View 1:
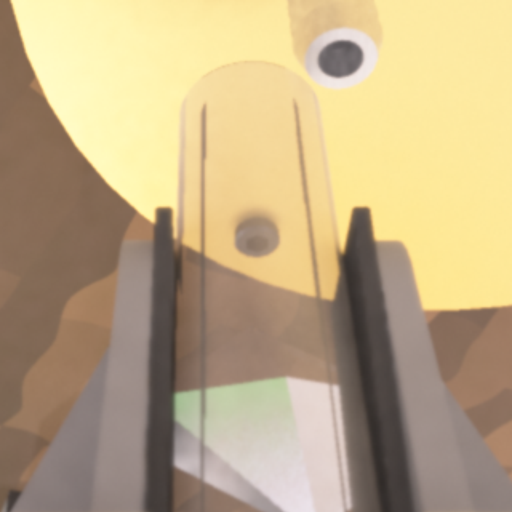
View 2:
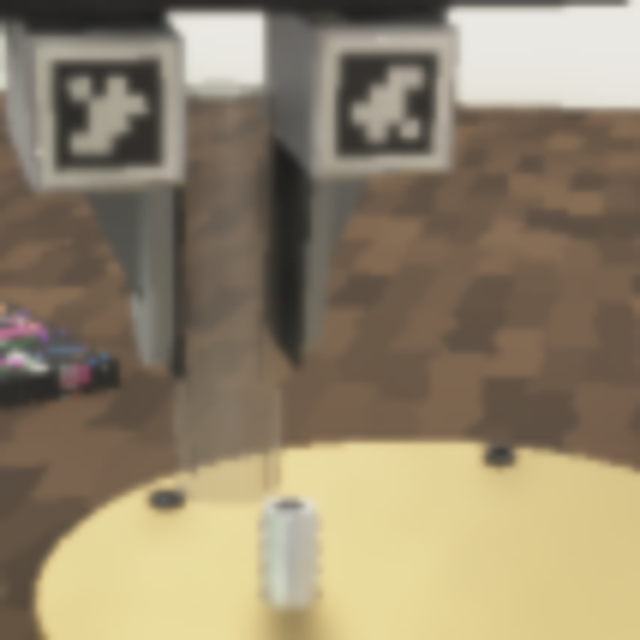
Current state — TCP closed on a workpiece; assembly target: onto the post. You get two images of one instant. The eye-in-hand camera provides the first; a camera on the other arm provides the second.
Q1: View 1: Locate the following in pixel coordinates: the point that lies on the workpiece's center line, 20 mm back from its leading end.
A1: (258, 270)
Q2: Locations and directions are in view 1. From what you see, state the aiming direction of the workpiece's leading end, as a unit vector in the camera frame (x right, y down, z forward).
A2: [0.00, -0.70, 0.72]
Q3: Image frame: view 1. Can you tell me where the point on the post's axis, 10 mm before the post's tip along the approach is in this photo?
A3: (352, 123)
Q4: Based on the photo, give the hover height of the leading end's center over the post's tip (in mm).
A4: 4.9
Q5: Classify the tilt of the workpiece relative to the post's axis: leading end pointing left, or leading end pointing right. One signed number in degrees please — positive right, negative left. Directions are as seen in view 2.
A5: 0.2
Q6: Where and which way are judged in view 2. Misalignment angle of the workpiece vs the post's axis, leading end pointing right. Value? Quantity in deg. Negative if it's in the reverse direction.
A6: 0.2
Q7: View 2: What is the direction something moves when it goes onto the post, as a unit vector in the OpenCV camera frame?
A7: [-0.01, 0.92, 0.39]
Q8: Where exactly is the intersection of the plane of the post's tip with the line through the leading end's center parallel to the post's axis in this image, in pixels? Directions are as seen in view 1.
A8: (247, 87)
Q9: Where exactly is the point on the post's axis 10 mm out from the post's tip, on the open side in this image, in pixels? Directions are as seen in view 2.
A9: (288, 436)
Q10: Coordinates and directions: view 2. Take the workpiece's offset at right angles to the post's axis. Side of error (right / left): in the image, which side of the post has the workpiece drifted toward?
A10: Left
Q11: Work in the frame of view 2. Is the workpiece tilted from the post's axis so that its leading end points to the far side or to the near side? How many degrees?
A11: 0.2° to the near side
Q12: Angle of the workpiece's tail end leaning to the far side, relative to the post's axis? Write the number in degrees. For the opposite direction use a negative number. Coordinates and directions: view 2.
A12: 0.2
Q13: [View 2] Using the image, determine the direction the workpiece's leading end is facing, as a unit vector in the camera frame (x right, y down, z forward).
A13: [0.00, 0.92, 0.39]
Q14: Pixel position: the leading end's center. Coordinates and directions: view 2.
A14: (229, 488)
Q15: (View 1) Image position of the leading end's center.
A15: (249, 118)
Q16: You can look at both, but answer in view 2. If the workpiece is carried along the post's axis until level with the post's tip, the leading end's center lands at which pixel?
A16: (230, 522)
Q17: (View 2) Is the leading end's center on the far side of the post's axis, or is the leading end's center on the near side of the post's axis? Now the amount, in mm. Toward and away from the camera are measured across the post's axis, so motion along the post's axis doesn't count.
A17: 5.4 mm to the near side
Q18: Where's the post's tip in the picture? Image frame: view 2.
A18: (288, 505)
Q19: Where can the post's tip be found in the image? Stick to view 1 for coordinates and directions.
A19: (340, 59)
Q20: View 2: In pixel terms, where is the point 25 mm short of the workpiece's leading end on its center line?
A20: (223, 303)
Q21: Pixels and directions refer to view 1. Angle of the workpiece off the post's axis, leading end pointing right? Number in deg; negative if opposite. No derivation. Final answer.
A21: 0.1
